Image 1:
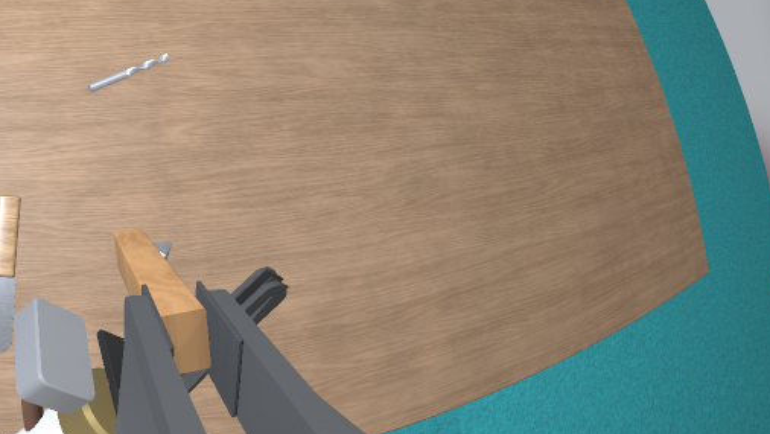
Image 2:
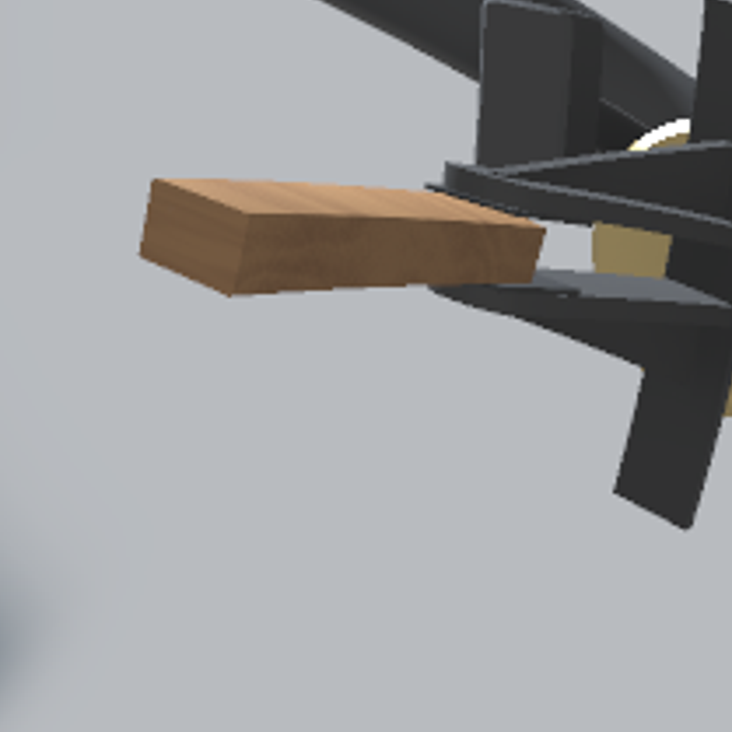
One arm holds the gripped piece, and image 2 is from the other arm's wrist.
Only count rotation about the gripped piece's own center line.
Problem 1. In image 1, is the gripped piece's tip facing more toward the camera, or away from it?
away
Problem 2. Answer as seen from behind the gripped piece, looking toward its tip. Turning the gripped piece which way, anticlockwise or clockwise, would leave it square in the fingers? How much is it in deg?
clockwise, 7 deg
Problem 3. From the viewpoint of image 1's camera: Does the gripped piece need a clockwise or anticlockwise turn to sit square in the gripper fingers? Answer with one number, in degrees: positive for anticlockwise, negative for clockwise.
-7
